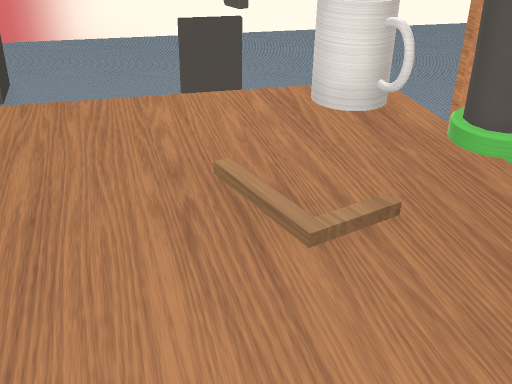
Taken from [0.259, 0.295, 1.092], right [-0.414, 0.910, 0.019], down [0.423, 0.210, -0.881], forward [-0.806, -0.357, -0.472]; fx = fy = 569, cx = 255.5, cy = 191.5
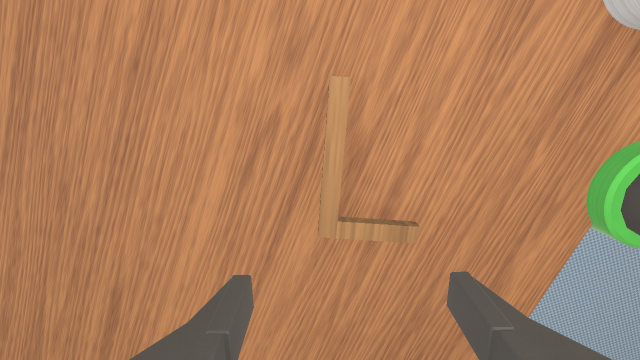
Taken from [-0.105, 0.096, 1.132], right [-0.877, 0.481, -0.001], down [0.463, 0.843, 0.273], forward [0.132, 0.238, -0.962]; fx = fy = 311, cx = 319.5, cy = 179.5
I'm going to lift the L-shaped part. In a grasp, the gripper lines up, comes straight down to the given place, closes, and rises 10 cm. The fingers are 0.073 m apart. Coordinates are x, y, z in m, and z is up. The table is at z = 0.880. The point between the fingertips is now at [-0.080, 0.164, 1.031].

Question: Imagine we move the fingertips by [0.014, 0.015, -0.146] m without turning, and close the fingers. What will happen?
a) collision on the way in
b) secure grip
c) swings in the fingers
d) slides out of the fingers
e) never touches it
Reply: b

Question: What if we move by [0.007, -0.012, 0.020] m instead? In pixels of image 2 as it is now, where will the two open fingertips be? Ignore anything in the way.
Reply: [199, 312] and [437, 309]

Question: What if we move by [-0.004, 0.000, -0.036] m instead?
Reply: [274, 242] and [425, 240]

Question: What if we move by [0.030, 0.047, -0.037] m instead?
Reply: [265, 337] and [401, 335]
